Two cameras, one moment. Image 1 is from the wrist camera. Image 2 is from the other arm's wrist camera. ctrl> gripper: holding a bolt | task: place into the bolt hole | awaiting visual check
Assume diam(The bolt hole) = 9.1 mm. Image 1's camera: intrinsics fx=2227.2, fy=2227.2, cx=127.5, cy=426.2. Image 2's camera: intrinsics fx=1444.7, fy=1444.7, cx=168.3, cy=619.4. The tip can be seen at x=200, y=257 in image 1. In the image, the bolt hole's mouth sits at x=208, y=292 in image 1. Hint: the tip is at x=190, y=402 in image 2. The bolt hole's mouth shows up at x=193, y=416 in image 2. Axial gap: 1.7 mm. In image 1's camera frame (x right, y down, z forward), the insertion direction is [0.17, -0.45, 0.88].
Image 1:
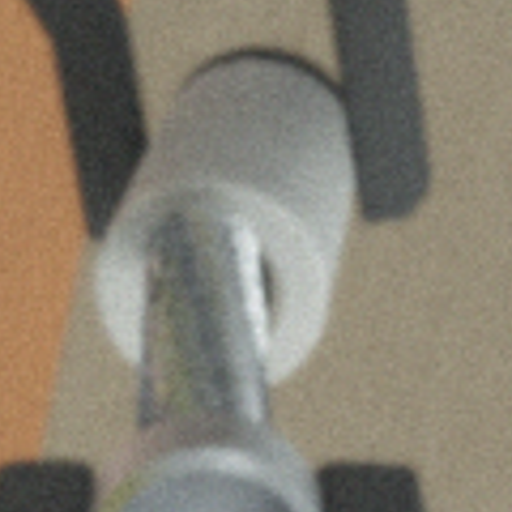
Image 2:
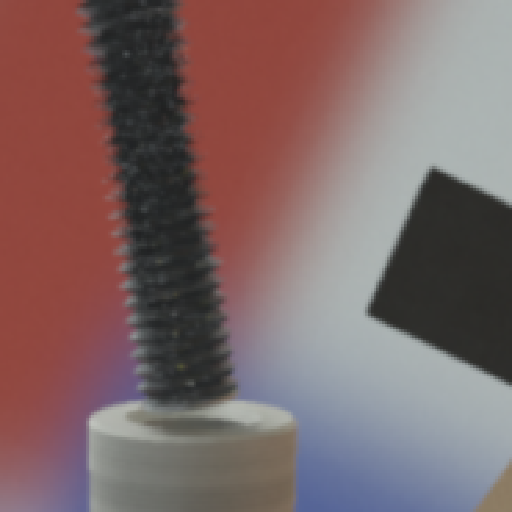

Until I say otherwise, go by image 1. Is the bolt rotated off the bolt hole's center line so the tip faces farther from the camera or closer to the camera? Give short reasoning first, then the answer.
If it were straight, the bolt would be seen about 24° from end-on
It's seen about 21° from end-on
Its tail end leans 24 - 21 = 3° closer to the camera, so its tip points farther from the camera
Answer: farther

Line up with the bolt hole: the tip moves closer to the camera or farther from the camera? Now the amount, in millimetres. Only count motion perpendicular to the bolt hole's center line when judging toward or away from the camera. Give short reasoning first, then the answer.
Image 1: tip at x=200, y=257, bolt hole at x=208, y=292
Image 2: tip at x=190, y=402, bolt hole at x=193, y=416
Let g be the gap along the axis, d the offset away from image 1's camera, and s the offset to the right in image 1
s ≈ -1.4 mm
In image 1 it looks -2.1 mm out along the axis: 0.42 g + 0.91 d + 0.01 s = -2.1
In image 2 it looks 1.1 mm out along the axis: 0.98 g + 0.16 d + 0.09 s = 1.1
Solving: g = 1.8 mm, d = -3.1 mm
Answer: 3.1 mm farther
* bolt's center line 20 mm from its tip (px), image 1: x=202, y=374
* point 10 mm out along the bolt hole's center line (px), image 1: x=188, y=351
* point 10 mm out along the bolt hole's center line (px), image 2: x=193, y=287
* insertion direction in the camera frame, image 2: [0.00, 0.95, 0.32]
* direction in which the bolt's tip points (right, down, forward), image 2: [0.15, 0.94, 0.31]
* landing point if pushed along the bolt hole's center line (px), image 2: x=190, y=424
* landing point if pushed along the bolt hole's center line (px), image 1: x=203, y=248

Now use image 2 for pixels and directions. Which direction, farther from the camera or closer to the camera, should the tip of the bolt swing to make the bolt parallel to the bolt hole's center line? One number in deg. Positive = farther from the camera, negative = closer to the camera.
0

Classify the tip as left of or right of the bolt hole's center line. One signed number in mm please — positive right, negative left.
-0.2
